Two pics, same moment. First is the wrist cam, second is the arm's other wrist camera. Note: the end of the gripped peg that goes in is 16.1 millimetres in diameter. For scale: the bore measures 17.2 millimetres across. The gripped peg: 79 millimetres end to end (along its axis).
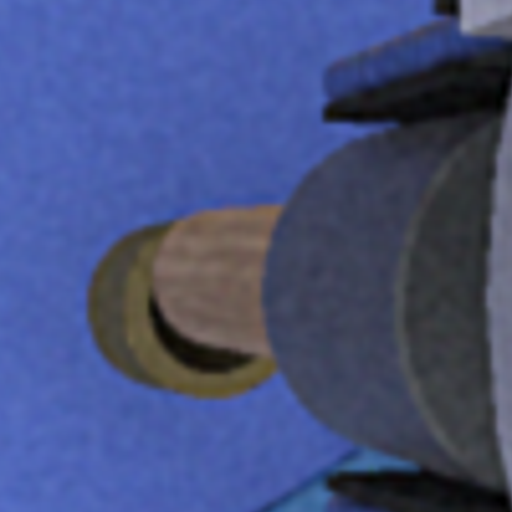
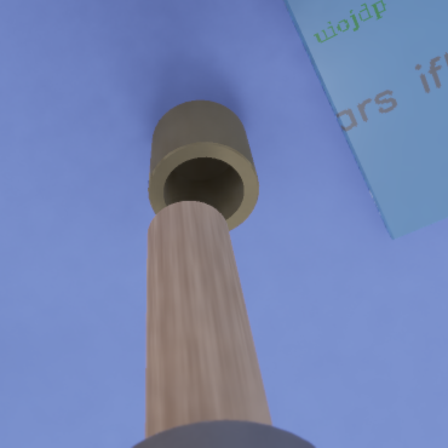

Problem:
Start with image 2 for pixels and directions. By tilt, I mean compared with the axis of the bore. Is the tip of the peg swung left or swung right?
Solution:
It's swung left.

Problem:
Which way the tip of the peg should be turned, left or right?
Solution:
It should be turned to the right.

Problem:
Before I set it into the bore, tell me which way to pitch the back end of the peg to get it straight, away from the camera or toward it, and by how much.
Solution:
Away from the camera by 1.5°

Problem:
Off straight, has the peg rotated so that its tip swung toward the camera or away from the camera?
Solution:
Away from the camera

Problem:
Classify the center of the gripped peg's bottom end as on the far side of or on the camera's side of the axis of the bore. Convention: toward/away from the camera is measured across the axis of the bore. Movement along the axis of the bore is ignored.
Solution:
Far side
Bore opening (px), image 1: (215, 306)
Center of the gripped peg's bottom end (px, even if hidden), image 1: (215, 277)
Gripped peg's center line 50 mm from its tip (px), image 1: (395, 290)
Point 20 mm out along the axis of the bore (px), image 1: (265, 307)
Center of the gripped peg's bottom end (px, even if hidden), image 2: (187, 231)
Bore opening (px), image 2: (203, 192)
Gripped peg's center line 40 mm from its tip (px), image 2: (205, 400)
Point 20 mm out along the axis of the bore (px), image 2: (208, 251)
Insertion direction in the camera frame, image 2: [0.00, -0.47, 0.88]
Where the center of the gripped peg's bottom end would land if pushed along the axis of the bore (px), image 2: (186, 204)
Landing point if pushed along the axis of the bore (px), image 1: (193, 278)
